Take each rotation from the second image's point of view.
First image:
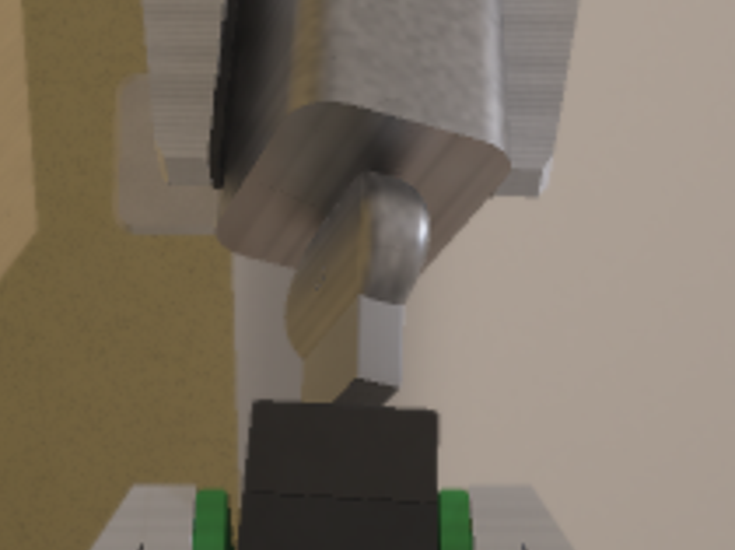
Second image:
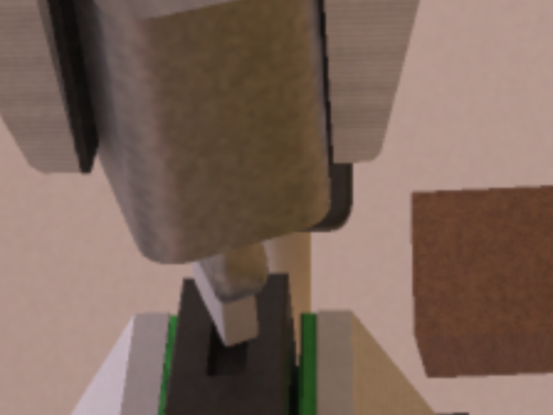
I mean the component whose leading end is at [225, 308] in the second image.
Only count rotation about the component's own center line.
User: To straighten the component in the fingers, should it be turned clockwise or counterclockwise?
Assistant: clockwise
